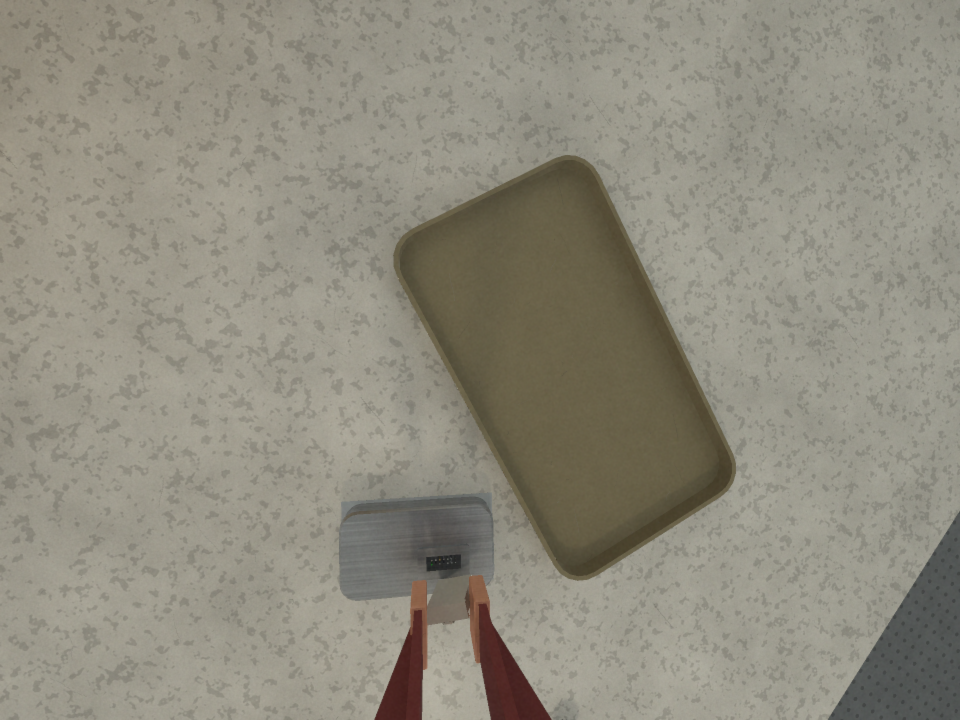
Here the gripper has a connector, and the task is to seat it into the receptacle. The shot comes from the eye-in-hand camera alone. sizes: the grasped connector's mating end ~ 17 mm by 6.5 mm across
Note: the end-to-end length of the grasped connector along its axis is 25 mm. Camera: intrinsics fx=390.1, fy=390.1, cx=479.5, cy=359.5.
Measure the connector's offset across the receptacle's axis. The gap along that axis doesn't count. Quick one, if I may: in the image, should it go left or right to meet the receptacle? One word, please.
left
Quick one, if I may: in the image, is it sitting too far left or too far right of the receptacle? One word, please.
right
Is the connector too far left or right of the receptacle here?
right
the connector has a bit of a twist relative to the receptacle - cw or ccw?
ccw
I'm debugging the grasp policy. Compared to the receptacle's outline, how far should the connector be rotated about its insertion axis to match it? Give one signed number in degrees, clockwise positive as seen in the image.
12°
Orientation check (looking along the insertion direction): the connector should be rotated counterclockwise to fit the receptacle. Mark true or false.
False
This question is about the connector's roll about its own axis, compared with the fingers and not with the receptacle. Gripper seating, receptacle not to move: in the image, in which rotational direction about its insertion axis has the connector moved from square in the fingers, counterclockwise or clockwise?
Counterclockwise
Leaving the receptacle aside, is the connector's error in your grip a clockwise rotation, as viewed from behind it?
No
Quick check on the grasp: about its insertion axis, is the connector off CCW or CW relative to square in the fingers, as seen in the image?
CCW
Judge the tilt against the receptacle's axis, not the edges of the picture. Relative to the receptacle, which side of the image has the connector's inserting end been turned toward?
Right
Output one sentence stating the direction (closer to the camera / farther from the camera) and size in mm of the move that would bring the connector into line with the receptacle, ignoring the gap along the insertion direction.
Move it 9 mm closer to the camera.
